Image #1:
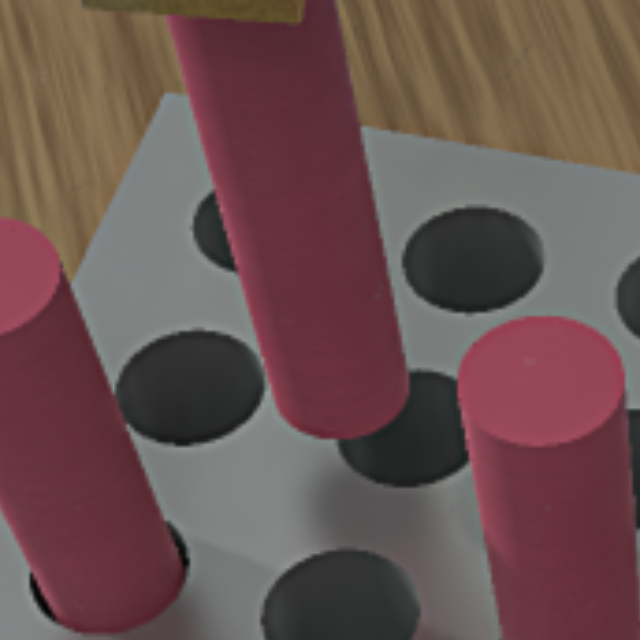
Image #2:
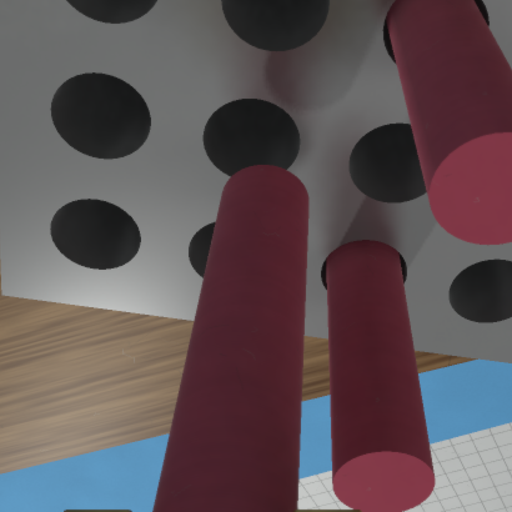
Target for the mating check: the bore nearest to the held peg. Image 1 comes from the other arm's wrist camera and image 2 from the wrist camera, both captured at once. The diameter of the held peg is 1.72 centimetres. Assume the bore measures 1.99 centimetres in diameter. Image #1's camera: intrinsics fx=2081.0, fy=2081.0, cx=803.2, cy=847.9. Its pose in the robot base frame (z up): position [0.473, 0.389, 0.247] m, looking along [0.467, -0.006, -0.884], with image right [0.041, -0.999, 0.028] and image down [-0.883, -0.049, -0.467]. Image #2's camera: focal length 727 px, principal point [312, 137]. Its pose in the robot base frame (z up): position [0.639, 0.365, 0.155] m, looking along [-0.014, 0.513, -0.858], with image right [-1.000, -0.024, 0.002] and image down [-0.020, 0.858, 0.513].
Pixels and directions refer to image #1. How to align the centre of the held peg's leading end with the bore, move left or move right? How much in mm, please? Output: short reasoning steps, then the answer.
Tip at [341, 387], bore at [410, 427]
Gap along the axis ≈ 11.5 mm
Pushed straight in, it lands at [356, 444]
Its miss has a component of 57.2 px left
Scale that way ≈ 7.65 px/mm
Offset = 57.2 / 7.65 = 7.5 mm
Final answer: Right, 7.5 mm
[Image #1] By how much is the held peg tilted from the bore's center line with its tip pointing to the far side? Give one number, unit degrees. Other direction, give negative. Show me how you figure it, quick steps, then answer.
If it were straight, the held peg would be seen about 41° from end-on
It's seen about 42° from end-on
Its rear end leans 42 - 41 = 1° to the far side, so its tip points to the near side
Final answer: -1
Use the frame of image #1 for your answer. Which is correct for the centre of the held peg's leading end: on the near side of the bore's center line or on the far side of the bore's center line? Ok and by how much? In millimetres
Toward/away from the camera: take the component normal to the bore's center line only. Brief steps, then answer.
Image #1: tip at [341, 387], bore at [410, 427]
Image #2: tip at [265, 201], bore at [251, 141]
Let g be the gap along the axis, d the offset away from image #1's camera, and s the offset to the right in image #1
s ≈ -7.5 mm
In image #1 it looks 6.4 mm out along the axis: 0.64 g + 0.77 d + 0.02 s = 6.4
In image #2 it looks 4.2 mm across the axis (right is positive): -0.9 d - 0.43 s = 4.2
Solving: g = 11.5 mm, d = -1.1 mm
Final answer: Near side, 1.1 mm
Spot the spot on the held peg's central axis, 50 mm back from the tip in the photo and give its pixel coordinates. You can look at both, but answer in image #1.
[265, 67]
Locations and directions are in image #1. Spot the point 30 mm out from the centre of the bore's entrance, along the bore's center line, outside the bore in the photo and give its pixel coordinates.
[376, 265]
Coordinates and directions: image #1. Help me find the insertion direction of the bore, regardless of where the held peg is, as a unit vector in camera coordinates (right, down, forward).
[-0.03, 0.47, 0.88]
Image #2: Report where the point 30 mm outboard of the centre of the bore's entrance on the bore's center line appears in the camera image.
[239, 233]
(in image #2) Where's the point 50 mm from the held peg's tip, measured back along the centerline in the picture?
[238, 416]
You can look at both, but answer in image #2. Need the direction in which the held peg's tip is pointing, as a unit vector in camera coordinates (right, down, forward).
[0.02, -0.51, 0.86]
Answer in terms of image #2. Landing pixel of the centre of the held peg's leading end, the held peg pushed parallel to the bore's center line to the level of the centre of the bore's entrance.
[268, 169]
